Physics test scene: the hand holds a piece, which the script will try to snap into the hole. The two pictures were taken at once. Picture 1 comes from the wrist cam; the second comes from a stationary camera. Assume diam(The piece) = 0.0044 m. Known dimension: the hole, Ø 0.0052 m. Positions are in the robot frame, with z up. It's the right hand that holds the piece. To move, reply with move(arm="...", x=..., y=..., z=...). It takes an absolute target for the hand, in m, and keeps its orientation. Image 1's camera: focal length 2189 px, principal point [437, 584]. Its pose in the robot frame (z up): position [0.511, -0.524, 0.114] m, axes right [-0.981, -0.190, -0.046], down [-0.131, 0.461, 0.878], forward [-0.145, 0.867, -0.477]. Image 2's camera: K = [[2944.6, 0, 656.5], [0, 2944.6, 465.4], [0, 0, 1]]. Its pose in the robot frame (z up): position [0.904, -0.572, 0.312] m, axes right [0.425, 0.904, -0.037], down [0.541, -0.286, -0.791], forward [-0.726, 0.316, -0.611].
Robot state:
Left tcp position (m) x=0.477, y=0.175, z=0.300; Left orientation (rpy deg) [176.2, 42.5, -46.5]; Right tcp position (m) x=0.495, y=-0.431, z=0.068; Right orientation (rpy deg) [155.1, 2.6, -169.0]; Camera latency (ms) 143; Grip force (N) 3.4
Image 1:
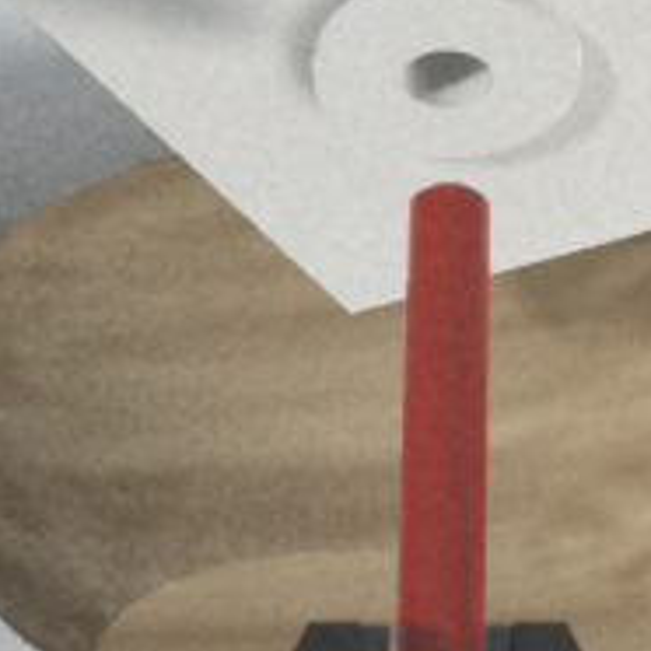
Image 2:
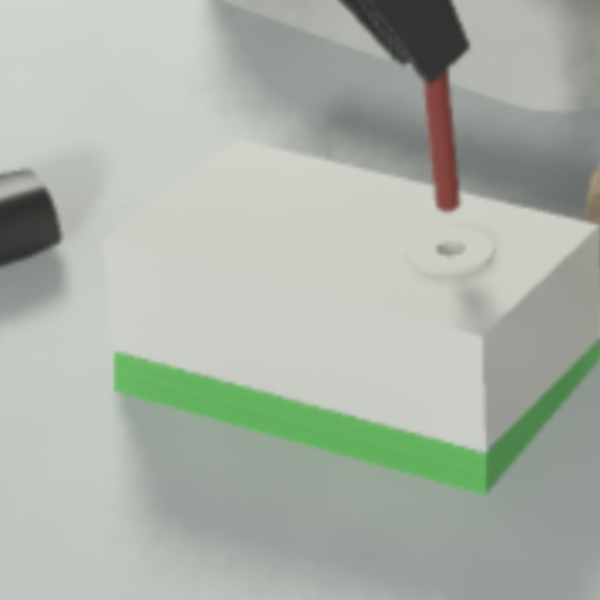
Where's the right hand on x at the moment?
0.495 m
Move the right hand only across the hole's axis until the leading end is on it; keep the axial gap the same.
move(arm="right", x=0.495, y=-0.431, z=0.068)
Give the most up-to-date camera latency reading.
143 ms
